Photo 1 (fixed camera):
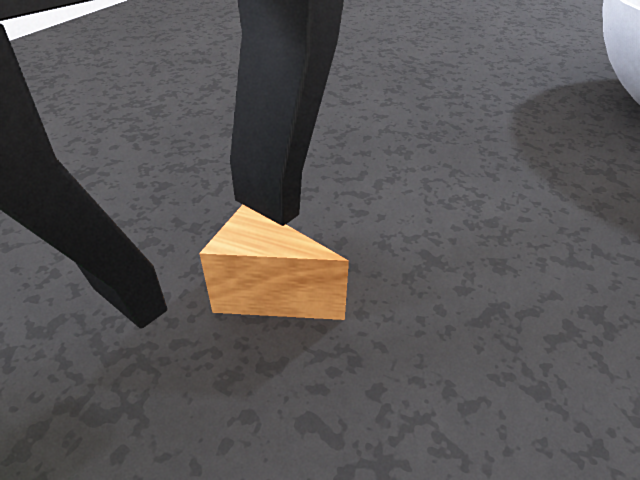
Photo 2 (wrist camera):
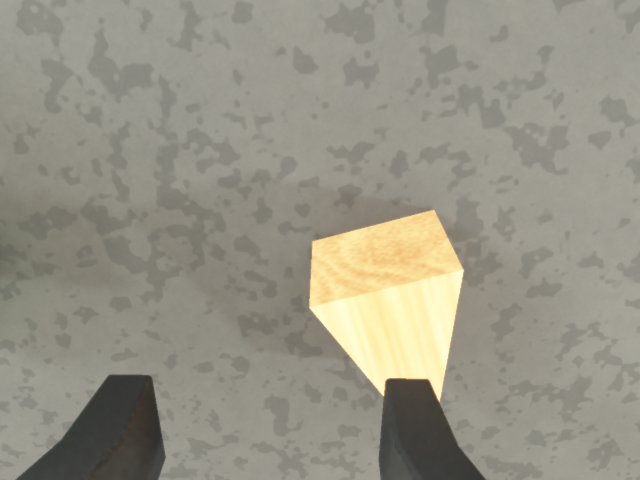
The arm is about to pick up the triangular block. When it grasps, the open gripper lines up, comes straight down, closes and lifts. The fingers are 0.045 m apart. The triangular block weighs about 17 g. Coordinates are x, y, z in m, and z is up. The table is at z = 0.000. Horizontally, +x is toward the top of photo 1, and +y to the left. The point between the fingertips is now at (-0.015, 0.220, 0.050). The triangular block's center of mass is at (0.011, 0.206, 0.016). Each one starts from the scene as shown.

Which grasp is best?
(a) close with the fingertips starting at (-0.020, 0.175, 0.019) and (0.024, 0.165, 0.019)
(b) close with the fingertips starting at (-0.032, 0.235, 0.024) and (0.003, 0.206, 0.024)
(a)

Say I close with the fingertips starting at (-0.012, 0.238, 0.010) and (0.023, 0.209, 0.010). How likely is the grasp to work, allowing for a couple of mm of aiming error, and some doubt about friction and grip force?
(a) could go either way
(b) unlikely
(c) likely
b

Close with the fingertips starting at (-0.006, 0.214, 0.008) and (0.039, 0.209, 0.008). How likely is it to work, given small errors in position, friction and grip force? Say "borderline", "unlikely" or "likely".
likely
